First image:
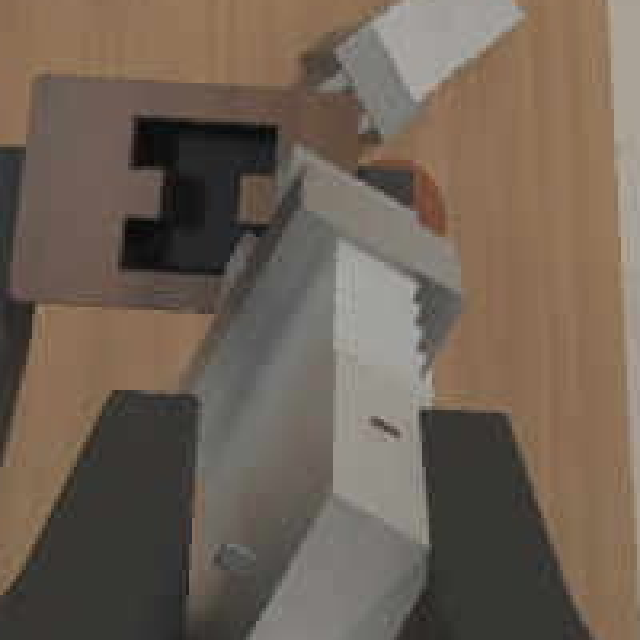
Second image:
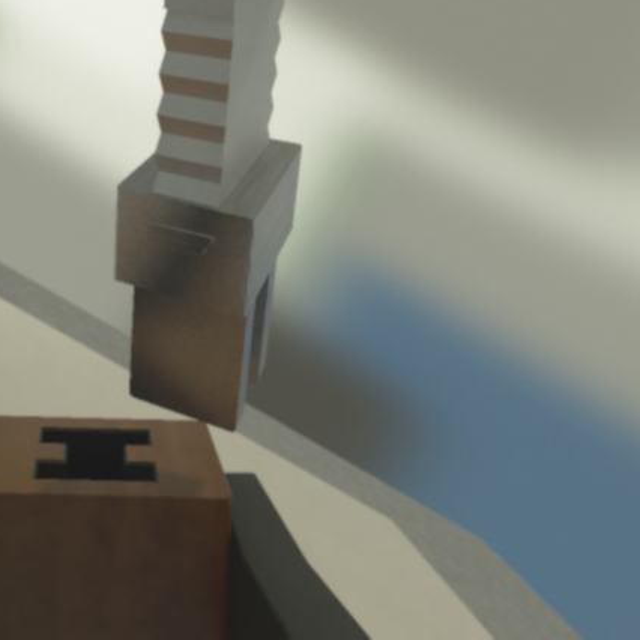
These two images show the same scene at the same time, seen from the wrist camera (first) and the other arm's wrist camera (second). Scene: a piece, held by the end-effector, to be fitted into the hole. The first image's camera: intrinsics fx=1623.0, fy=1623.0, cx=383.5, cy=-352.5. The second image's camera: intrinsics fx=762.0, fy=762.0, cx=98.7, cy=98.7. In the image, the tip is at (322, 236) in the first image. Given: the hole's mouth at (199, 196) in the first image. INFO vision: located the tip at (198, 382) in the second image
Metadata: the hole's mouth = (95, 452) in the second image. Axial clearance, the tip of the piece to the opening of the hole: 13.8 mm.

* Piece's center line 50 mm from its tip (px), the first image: (310, 423)
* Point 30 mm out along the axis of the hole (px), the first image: (182, 191)
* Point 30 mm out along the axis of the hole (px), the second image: (100, 277)
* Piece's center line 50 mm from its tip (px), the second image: (221, 99)
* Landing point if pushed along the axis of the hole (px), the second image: (196, 465)
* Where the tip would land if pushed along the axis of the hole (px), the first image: (321, 236)
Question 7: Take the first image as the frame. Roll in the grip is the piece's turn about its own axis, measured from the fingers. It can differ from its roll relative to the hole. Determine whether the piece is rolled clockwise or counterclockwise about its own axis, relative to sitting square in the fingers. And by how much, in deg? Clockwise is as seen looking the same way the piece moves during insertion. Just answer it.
Clockwise, 26°
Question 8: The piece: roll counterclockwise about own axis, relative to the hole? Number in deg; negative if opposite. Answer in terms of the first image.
-26
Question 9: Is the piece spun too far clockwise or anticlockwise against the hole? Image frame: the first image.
clockwise
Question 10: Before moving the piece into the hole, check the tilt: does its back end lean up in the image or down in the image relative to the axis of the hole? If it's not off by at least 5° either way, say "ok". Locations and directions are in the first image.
Down
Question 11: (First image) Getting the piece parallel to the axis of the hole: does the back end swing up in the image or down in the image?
Up
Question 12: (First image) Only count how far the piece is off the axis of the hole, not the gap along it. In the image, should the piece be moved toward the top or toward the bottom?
Top
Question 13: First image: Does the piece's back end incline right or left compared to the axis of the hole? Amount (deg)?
Left, 1°
